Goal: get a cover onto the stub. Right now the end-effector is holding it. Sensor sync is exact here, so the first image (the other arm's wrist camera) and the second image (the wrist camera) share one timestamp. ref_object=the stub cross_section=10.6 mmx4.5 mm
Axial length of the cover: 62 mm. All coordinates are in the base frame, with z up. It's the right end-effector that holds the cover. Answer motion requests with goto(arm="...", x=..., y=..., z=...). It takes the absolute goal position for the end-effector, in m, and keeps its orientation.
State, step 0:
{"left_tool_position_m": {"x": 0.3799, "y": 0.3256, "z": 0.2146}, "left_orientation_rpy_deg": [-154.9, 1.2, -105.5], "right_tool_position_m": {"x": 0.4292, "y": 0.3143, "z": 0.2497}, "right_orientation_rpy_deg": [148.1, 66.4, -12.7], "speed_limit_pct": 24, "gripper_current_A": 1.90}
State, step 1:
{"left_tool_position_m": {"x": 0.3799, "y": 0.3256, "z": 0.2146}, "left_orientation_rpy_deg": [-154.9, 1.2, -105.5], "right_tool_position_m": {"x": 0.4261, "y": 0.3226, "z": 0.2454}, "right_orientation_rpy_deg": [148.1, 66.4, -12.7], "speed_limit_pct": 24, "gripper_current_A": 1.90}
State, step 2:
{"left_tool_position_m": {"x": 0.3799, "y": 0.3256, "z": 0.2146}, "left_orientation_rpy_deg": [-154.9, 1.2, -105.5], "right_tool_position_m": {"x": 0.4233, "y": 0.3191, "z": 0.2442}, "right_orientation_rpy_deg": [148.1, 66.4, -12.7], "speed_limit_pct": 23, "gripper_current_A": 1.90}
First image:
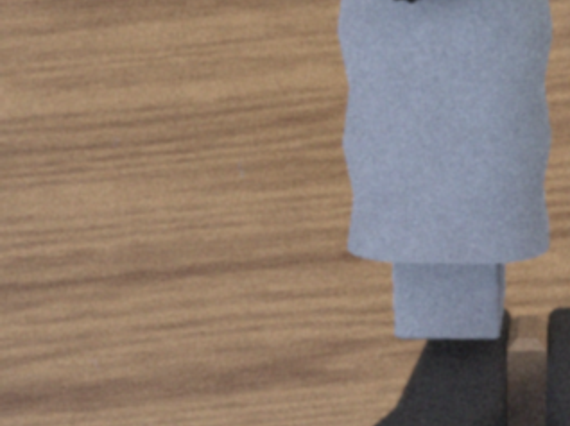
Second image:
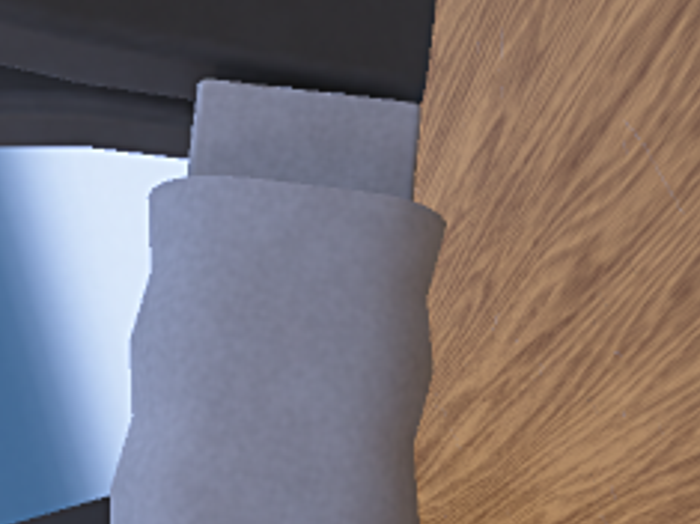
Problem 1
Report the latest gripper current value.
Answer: 1.90 A
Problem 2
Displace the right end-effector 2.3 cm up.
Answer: goto(arm="right", x=0.4233, y=0.3191, z=0.2672)
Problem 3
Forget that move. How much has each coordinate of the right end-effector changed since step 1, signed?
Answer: {"x": -0.0028, "y": -0.0035, "z": -0.0012}
